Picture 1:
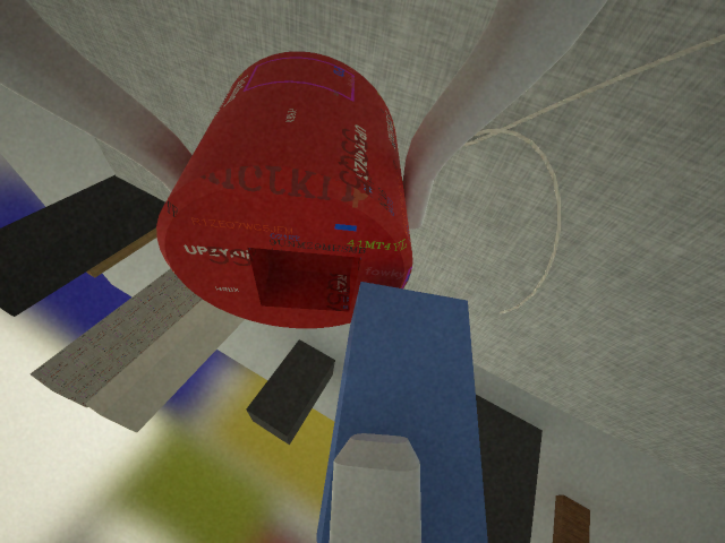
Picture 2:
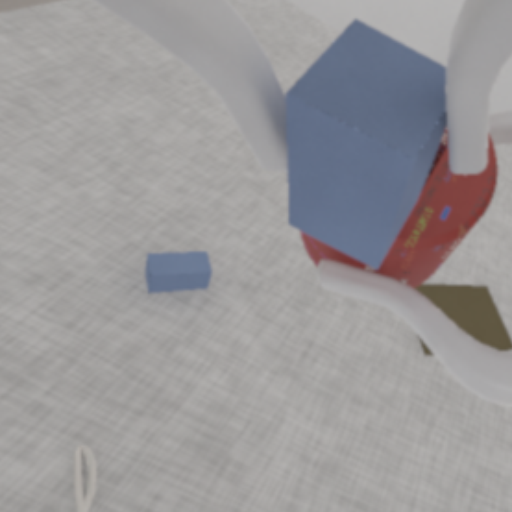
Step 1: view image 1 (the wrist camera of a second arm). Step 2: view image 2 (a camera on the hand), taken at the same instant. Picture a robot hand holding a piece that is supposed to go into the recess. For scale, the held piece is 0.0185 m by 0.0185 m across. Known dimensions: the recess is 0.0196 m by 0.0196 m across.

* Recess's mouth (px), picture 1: (306,284)
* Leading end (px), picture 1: (401,314)
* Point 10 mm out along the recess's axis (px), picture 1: (300,329)
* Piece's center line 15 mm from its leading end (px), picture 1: (397,394)
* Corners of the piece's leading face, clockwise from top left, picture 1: (360,281), (467,300), (432,340), (349,326)
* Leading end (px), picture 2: (356,211)
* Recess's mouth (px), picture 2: (392,155)
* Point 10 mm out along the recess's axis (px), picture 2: (399,131)
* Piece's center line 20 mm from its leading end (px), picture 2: (369,150)
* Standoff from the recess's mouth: 6.1 mm
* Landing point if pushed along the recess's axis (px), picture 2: (354,223)
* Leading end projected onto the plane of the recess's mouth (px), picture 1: (399,288)
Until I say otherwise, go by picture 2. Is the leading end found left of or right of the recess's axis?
Left
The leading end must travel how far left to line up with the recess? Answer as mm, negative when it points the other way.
-3.9
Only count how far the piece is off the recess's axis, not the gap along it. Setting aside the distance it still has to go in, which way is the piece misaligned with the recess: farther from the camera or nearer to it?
Nearer
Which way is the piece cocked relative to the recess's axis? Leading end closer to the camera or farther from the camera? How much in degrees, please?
8° closer
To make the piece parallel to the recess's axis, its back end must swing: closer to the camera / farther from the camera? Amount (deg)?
8° closer
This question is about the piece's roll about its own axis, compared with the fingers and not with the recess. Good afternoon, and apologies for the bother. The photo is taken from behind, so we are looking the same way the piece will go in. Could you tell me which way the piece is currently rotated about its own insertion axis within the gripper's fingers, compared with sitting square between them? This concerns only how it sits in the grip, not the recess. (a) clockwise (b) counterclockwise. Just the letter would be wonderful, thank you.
a
